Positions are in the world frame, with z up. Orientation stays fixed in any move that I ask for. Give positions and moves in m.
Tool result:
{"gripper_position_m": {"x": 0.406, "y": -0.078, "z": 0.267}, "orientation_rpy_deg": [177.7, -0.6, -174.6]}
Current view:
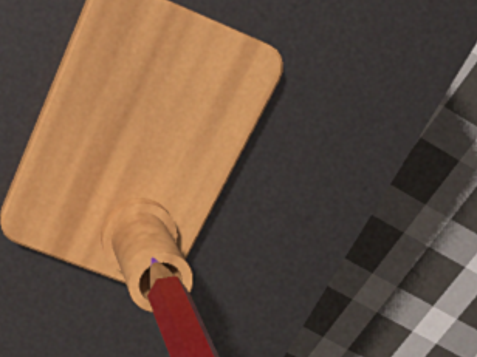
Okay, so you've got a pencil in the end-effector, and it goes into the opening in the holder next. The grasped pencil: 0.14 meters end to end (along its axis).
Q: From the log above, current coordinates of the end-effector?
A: {"x": 0.406, "y": -0.078, "z": 0.267}
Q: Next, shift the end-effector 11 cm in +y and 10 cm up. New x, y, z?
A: {"x": 0.406, "y": 0.032, "z": 0.367}
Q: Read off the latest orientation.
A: [177.7, -0.6, -174.6]
